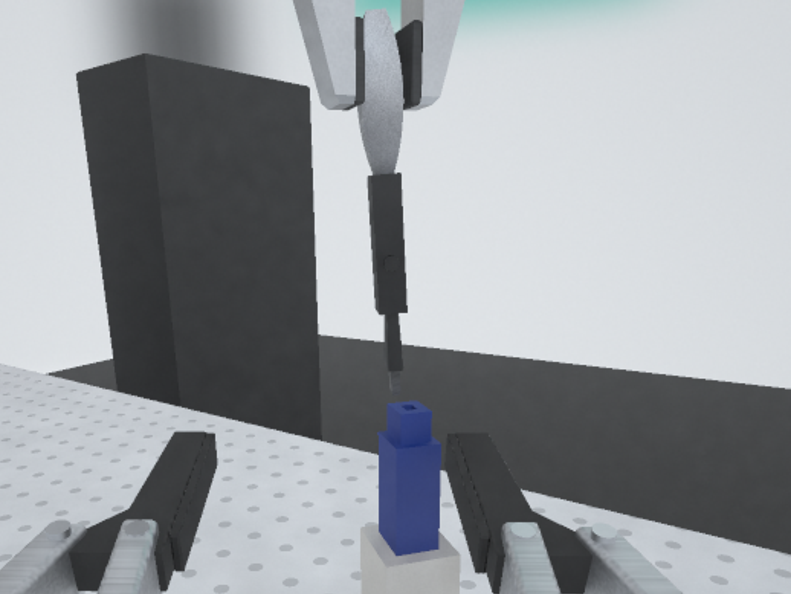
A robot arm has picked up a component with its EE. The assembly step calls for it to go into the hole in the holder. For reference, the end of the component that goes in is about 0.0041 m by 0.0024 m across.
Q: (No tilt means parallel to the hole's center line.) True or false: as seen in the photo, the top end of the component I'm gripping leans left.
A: True
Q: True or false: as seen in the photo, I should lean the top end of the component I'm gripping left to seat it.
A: False
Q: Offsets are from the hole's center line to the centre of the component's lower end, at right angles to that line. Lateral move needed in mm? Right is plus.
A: 3.7 mm
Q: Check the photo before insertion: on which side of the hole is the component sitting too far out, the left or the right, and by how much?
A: The left, 3.7 mm
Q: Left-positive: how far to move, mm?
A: -3.7 mm
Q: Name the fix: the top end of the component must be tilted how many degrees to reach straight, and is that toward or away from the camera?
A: 2 degrees away from the camera
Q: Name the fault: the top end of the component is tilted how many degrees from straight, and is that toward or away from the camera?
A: 2 degrees toward the camera
